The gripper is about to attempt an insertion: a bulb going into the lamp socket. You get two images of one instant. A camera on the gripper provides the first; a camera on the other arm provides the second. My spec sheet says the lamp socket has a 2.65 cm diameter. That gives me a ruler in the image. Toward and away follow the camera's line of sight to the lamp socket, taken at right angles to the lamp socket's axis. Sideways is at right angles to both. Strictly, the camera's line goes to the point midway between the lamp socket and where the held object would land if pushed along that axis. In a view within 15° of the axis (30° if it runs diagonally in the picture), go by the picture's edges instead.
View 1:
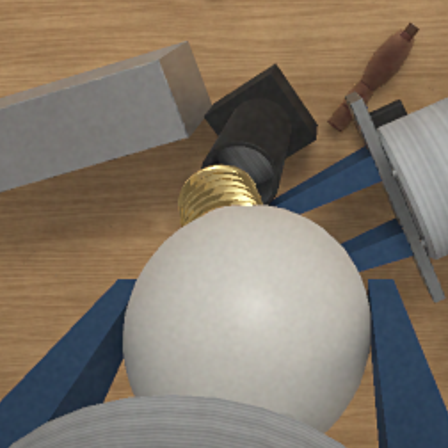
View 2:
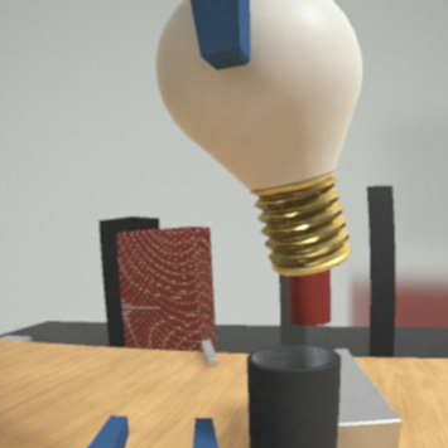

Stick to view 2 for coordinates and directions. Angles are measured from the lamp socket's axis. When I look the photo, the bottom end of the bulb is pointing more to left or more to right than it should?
right
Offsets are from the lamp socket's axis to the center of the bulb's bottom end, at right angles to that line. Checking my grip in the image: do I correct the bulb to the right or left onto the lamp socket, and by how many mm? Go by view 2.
Left, 6.1 mm
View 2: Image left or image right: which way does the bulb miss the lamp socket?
Image right
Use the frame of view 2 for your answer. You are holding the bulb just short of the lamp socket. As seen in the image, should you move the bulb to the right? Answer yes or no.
No
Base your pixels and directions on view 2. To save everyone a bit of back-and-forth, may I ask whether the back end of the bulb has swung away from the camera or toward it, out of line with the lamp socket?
Toward
